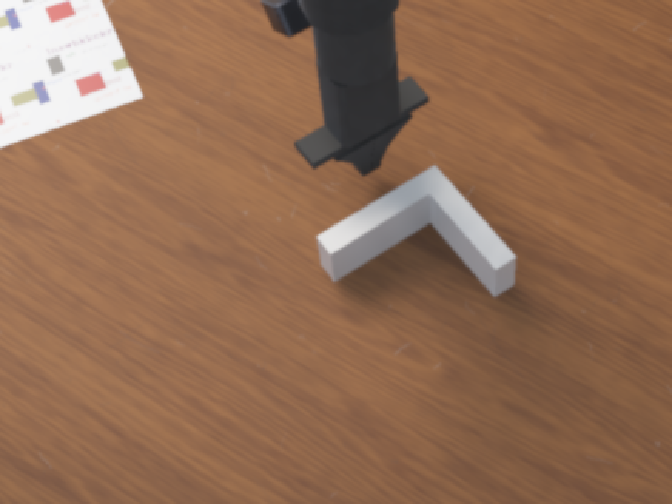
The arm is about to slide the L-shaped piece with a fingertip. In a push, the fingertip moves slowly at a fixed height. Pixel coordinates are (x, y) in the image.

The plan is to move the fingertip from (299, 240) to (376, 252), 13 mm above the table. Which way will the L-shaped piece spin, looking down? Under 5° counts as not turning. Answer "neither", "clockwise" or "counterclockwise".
counterclockwise
